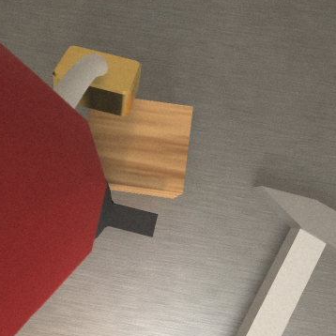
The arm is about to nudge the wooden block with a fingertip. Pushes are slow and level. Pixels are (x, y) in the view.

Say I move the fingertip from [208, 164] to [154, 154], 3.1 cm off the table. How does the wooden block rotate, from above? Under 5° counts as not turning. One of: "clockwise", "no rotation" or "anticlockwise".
no rotation
